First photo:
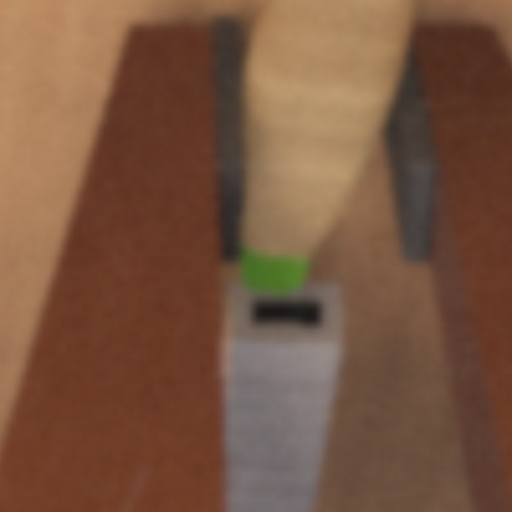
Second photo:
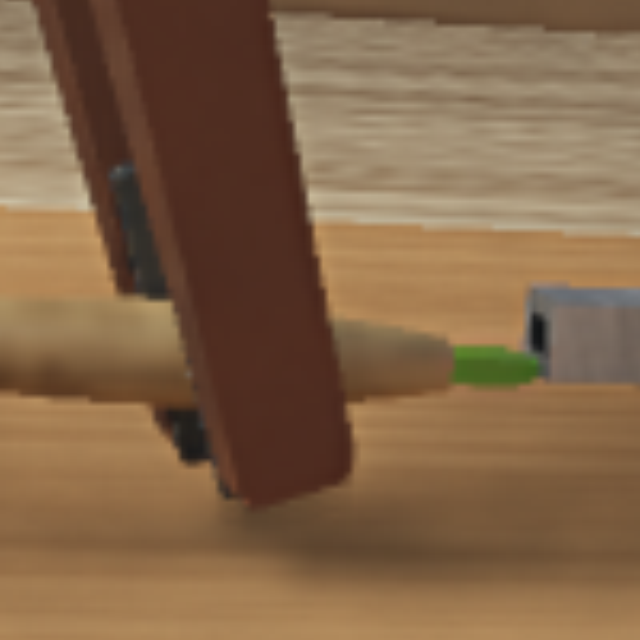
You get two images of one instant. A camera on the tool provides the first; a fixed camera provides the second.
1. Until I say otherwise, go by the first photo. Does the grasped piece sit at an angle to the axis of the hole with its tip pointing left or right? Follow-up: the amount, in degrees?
left, 4°
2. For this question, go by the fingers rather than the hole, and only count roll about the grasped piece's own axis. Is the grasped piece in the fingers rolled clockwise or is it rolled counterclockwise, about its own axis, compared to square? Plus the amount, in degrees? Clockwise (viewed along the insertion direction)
clockwise, 3°
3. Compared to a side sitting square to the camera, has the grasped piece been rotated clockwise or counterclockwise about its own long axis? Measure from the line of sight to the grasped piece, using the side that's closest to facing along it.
counterclockwise
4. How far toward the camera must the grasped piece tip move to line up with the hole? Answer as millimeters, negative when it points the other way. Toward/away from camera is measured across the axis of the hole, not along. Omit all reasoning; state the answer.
1.6
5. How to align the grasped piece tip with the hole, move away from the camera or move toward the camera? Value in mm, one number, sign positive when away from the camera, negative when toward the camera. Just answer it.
-1.6
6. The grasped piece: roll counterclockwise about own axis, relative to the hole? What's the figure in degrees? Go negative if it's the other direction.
-3
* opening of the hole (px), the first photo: [286, 312]
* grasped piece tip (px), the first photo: [267, 287]
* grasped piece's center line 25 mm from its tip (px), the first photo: [334, 22]
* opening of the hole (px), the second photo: [538, 333]
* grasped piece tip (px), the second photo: [536, 368]
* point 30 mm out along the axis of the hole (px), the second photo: [3, 316]
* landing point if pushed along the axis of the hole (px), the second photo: [540, 368]
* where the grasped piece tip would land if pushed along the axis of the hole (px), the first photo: [267, 289]
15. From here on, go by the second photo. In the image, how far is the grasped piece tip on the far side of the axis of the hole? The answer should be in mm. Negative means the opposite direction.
-0.9
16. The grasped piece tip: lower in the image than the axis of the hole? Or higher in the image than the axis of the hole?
lower
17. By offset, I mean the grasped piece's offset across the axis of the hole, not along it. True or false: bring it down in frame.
False
